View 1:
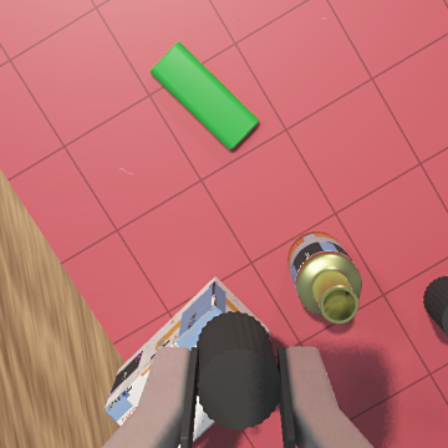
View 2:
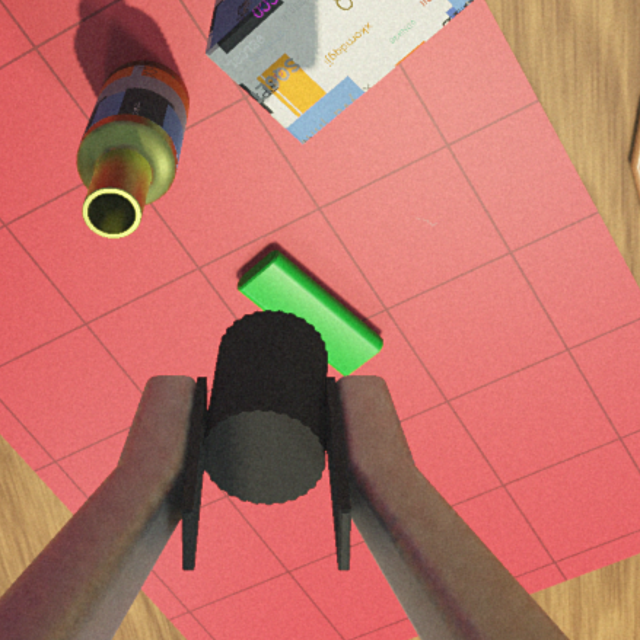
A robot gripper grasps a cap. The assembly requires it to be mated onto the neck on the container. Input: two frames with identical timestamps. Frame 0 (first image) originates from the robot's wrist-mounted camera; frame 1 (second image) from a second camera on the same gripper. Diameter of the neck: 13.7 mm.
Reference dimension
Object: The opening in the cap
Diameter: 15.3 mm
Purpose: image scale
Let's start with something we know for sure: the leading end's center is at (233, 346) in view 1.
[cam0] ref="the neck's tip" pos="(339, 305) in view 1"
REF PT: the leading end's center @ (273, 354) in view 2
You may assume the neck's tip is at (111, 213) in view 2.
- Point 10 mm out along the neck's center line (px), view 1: (344, 314)
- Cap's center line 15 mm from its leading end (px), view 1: (236, 369)
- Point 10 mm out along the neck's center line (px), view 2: (104, 237)
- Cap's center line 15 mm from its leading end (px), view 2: (267, 409)
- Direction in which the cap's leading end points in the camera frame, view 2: [0.07, -0.41, 0.91]
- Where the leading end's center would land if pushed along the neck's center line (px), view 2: (275, 227)
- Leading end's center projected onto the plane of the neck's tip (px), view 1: (231, 296)
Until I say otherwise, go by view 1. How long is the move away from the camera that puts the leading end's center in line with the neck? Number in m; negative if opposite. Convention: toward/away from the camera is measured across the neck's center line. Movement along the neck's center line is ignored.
0.013
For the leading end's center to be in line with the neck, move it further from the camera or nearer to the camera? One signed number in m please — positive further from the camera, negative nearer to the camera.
0.013
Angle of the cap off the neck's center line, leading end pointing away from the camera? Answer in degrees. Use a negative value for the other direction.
-1
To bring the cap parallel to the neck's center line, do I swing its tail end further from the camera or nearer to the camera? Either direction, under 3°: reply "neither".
neither
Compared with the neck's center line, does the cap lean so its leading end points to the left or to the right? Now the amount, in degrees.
3° left
